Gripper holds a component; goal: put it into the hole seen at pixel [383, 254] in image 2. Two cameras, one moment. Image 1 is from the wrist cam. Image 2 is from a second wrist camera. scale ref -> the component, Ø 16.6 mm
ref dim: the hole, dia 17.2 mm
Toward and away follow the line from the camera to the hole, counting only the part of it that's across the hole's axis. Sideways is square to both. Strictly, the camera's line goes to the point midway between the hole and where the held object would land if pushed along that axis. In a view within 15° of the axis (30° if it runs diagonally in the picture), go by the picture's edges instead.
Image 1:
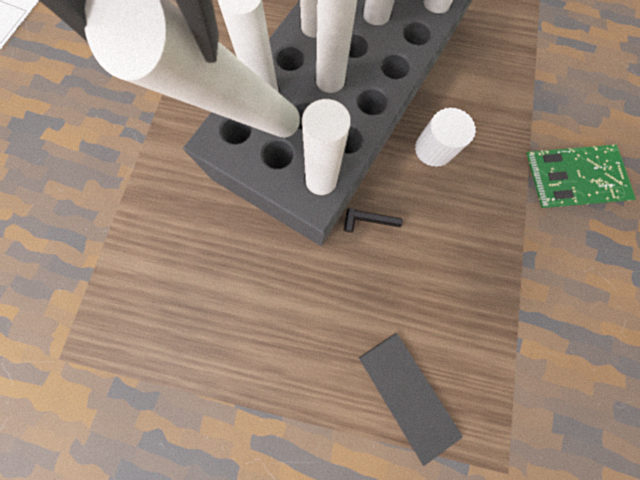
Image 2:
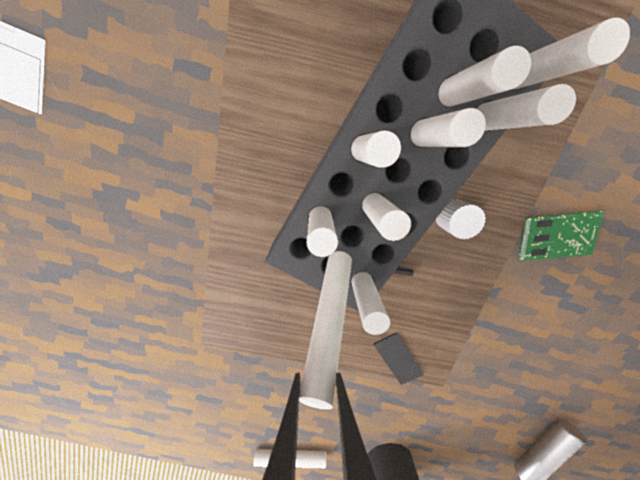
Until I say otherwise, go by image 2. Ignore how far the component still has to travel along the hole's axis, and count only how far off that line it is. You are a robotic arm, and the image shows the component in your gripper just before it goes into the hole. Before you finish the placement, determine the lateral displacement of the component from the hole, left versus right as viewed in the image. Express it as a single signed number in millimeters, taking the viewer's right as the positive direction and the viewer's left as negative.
-30.2 mm
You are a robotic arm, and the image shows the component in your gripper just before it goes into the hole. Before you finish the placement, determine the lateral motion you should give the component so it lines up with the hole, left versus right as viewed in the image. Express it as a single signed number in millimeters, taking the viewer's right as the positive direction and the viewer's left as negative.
+30.2 mm
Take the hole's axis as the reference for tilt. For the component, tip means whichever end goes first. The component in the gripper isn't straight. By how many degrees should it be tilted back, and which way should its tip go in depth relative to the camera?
19.2°, tip away from the camera
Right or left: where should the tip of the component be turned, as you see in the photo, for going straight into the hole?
left
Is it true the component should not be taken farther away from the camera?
No
